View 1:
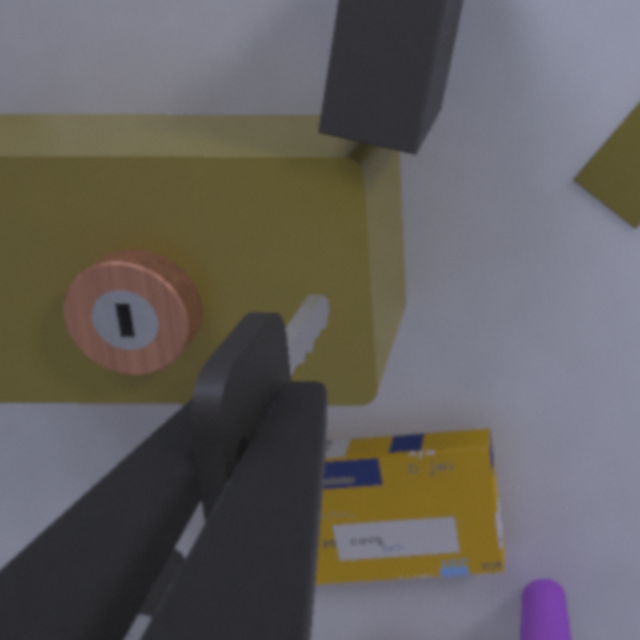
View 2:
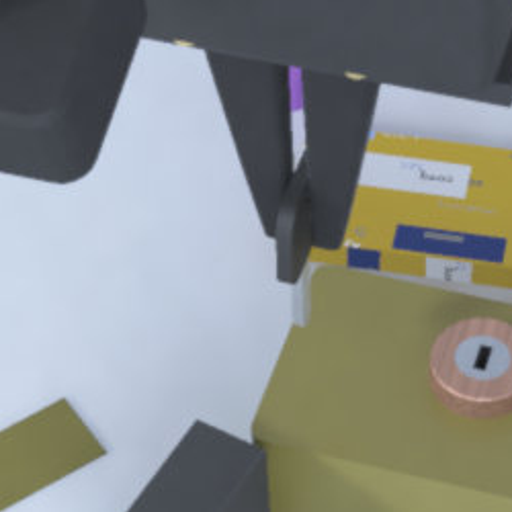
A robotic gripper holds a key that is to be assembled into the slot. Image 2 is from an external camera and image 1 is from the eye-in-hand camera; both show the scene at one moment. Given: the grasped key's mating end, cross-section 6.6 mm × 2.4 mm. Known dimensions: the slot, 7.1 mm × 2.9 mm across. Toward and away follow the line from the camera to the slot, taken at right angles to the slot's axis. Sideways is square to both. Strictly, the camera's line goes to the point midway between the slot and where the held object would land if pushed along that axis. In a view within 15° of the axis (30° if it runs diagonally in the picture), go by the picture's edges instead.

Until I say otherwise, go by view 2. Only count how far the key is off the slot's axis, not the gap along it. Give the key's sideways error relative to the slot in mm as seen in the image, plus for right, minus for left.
-40.5 mm

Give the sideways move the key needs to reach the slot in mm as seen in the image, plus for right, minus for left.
+40.5 mm

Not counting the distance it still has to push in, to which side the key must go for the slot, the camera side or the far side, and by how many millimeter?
To the camera side, 3.9 mm.
